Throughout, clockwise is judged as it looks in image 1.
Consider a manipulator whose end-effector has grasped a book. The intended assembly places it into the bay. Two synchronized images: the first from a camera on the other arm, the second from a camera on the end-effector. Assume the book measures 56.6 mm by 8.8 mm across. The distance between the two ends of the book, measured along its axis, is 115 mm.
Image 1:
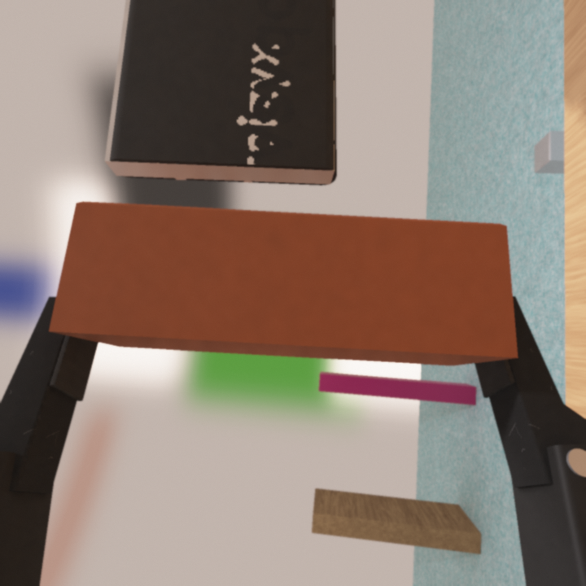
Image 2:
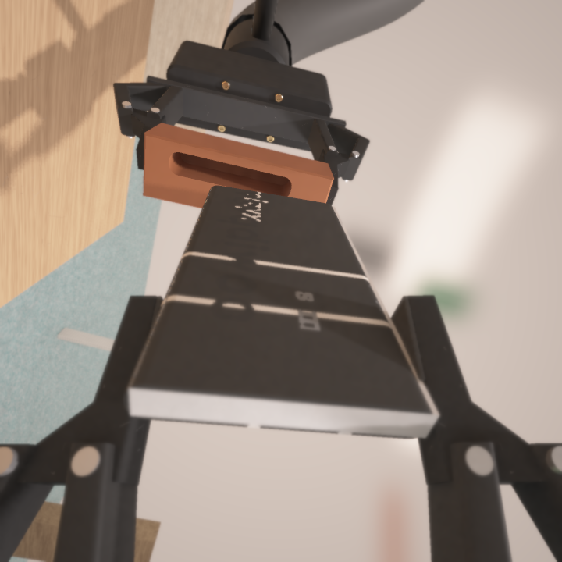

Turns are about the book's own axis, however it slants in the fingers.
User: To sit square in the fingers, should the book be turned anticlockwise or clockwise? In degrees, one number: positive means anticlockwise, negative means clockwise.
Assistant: -10.4

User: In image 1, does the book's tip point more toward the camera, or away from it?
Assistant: Toward
